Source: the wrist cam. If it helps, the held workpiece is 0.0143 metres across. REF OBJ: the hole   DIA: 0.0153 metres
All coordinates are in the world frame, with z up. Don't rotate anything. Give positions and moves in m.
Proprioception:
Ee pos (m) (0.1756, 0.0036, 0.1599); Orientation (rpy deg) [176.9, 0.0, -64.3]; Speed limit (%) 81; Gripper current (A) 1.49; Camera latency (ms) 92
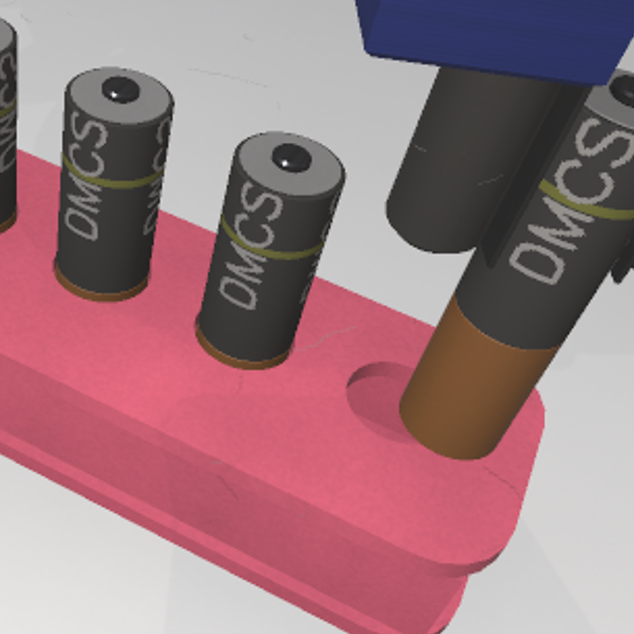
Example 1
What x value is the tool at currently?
0.1756
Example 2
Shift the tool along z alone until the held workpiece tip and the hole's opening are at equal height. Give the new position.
(0.1756, 0.0036, 0.1583)
